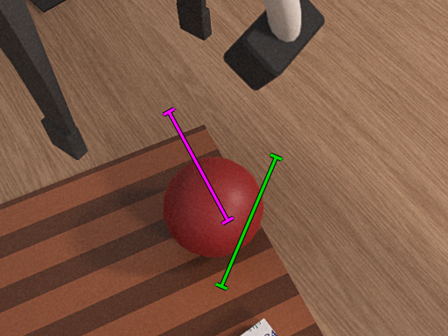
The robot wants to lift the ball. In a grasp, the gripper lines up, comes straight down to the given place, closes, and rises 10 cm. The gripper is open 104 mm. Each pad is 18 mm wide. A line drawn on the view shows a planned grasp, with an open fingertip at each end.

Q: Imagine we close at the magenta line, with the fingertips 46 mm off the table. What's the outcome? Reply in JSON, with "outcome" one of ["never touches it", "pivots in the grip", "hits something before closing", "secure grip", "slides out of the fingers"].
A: {"outcome": "hits something before closing"}
